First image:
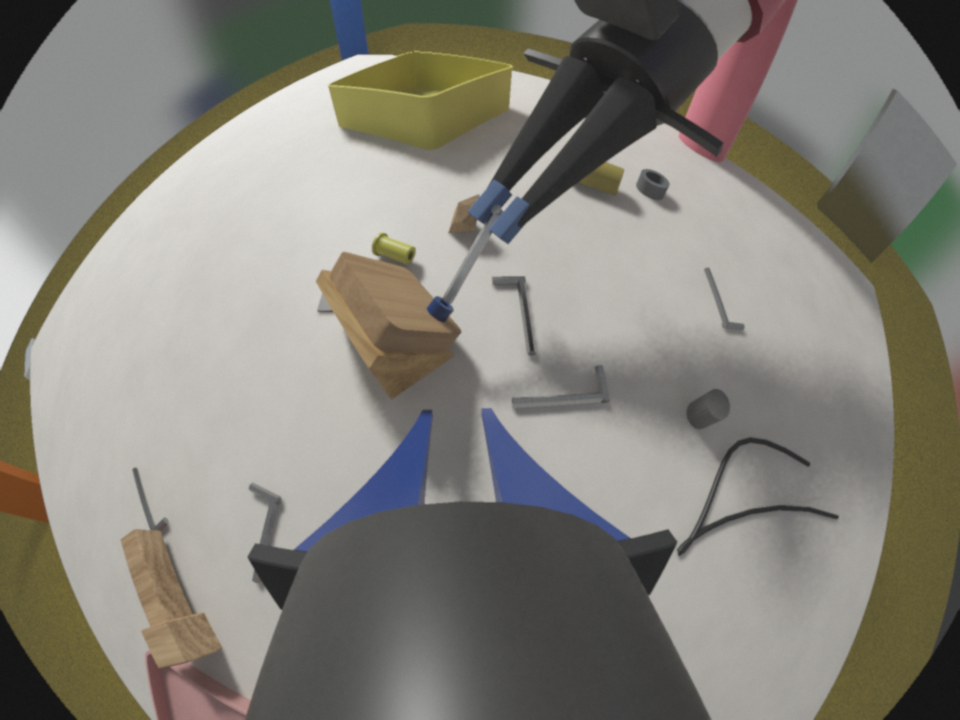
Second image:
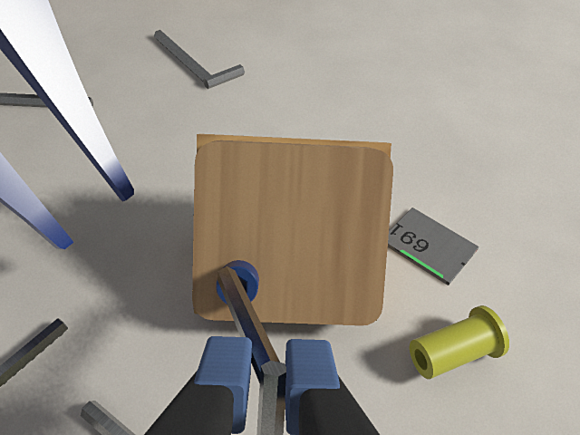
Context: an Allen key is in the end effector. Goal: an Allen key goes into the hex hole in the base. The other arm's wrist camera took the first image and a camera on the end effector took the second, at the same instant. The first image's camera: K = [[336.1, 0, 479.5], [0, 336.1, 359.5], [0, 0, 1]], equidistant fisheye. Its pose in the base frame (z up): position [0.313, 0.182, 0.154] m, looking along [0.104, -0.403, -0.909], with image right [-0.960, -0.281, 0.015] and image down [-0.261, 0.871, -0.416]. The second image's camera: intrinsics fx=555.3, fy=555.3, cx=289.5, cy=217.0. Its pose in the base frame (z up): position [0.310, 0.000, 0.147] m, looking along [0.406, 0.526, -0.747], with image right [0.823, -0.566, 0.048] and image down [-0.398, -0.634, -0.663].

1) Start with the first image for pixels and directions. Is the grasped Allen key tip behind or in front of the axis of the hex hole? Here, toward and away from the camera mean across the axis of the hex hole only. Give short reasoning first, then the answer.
The first image: tip at [446, 301], hex hole at [444, 303]
The second image: tip at [226, 274], hex hole at [237, 287]
Let g be the gap along the axis, d the offset away from the first image's camera, and s the offset to the right in the first image
s ≈ 0.3 mm
In the first image it looks 1.4 mm out along the axis: 0.95 g + 0.3 d = 1.4
In the second image it looks -4.2 mm across the axis (right is positive): 0.69 d - 0.73 s = -4.2
Solving: g = 3.3 mm, d = -5.8 mm
So: in front
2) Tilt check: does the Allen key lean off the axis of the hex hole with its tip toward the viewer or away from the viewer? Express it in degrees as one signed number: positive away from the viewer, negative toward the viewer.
-16
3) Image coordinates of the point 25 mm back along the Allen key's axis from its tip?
[469, 260]
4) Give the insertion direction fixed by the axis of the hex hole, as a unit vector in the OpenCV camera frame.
[-0.62, 0.70, 0.36]
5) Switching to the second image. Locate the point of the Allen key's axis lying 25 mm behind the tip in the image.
[243, 313]
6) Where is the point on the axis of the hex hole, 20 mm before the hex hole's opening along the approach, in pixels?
[231, 308]
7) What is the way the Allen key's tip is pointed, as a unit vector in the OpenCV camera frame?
[-0.29, -0.31, 0.91]
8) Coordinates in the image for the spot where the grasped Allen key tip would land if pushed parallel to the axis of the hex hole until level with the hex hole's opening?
[227, 271]
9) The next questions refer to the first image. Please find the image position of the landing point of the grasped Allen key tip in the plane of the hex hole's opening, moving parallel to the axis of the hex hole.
[443, 306]
